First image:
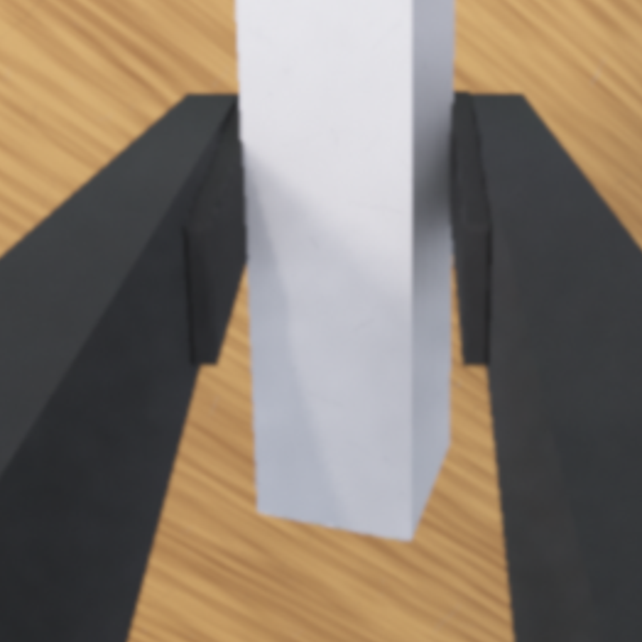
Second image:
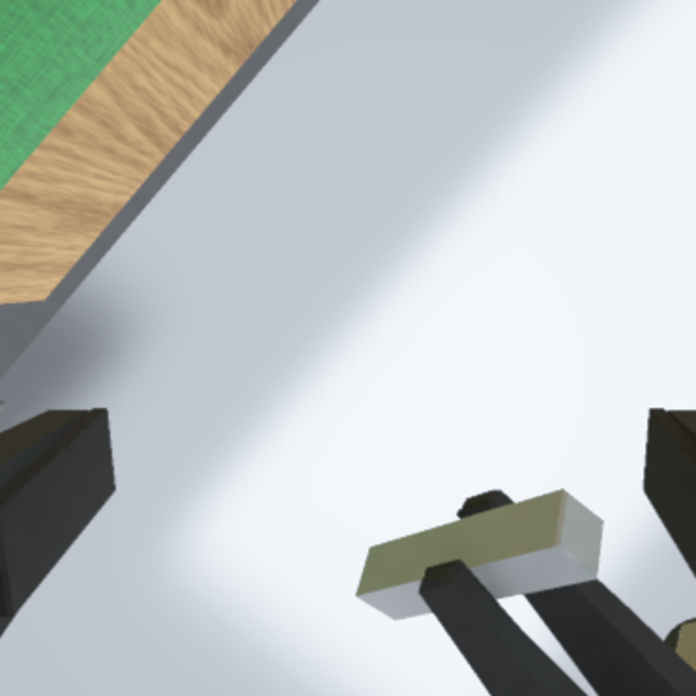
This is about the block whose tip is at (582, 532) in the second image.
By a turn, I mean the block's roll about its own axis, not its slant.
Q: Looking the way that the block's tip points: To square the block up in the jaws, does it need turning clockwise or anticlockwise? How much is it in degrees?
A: anticlockwise, 15 deg
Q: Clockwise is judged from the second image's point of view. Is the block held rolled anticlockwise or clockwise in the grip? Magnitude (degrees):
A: anticlockwise, 15 deg
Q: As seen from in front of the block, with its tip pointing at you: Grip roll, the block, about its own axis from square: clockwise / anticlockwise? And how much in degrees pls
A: anticlockwise, 15 deg
